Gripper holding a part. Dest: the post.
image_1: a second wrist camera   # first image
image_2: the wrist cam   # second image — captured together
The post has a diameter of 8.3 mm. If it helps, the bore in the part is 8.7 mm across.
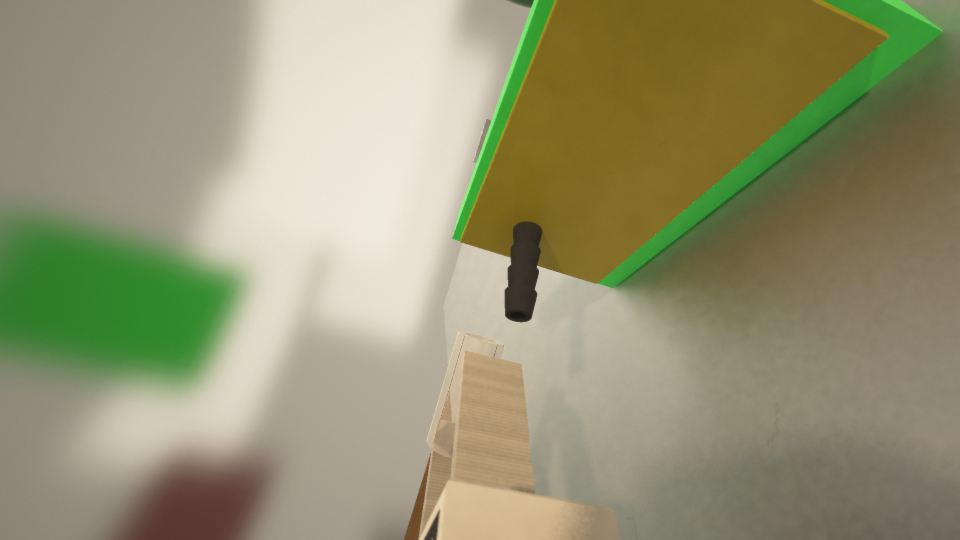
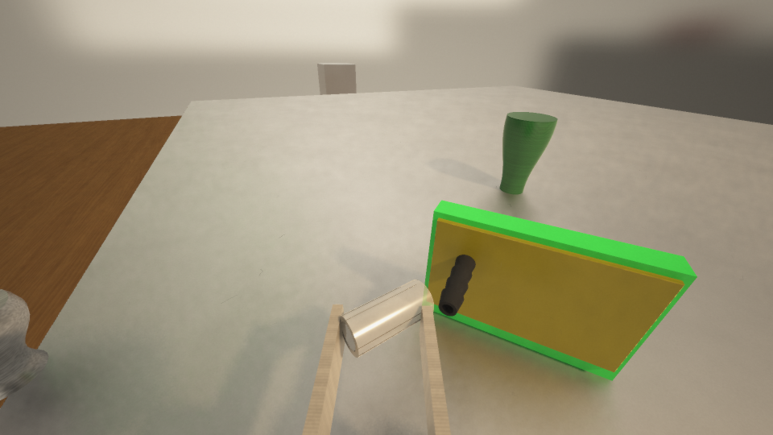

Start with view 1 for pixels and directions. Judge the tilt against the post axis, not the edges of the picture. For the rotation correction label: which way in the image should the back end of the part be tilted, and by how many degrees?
Right, 7.9°
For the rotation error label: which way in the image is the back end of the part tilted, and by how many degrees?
Left, 7.9°
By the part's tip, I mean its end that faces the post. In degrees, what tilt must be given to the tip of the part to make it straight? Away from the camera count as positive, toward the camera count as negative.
+28.6°
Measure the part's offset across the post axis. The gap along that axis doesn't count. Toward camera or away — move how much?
6.3 mm toward the camera.
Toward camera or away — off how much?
6.3 mm away from the camera.
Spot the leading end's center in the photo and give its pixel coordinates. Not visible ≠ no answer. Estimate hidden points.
[481, 338]
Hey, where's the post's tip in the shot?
[518, 316]
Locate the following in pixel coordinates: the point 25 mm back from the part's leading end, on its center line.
[453, 436]
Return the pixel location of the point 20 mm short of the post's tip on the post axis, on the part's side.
[508, 400]
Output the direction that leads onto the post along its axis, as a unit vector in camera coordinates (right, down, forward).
[0.16, -0.82, 0.55]
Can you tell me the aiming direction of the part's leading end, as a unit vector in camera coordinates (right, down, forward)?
[0.28, -0.96, 0.08]
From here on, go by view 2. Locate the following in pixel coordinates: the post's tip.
[447, 309]
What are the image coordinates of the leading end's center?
[422, 296]
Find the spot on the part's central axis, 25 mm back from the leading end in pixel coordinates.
[355, 332]
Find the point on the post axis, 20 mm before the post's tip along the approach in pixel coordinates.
[428, 358]
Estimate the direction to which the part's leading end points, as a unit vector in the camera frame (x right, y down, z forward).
[0.83, -0.27, 0.49]
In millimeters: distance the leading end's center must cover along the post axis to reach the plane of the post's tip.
4.4 mm
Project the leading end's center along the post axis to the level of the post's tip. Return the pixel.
[426, 288]
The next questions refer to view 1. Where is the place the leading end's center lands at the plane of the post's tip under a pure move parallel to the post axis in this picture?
[484, 322]
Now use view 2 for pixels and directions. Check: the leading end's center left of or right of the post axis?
Left
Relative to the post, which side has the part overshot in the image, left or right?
Left
